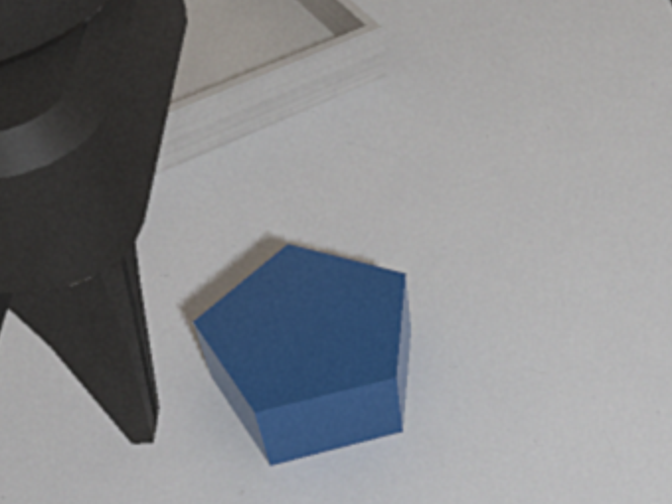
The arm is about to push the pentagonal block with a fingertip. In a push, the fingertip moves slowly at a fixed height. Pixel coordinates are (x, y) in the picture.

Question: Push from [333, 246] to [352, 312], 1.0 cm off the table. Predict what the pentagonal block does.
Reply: It slides, and turns clockwise by about 10° (seen from above).
